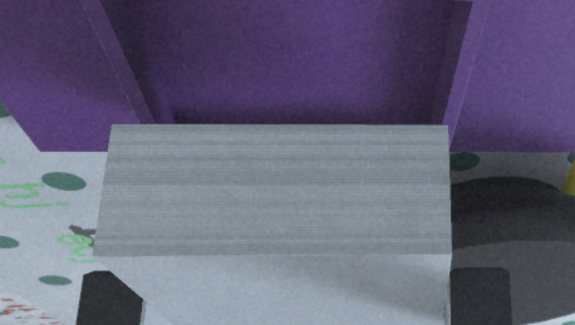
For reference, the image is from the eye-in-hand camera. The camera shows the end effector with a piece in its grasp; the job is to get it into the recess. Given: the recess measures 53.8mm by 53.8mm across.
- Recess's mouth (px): (301, 102)
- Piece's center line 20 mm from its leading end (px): (303, 301)
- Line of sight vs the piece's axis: 63 deg
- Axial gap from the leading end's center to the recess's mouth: 15.5 mm
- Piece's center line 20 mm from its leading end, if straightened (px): (310, 301)
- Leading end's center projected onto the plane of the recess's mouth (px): (305, 127)

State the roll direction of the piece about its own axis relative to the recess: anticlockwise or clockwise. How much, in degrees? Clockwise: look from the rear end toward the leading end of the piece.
Anticlockwise, 6 deg

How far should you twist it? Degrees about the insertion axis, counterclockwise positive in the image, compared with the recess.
-6

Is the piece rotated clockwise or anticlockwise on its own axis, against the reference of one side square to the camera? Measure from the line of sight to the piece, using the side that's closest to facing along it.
Anticlockwise

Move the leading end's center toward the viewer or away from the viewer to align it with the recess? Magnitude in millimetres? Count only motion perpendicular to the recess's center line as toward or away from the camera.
Toward, 8.2 mm

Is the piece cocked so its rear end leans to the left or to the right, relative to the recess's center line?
Left

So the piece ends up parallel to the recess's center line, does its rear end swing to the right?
Yes
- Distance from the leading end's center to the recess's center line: 8.3 mm
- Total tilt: 4 deg
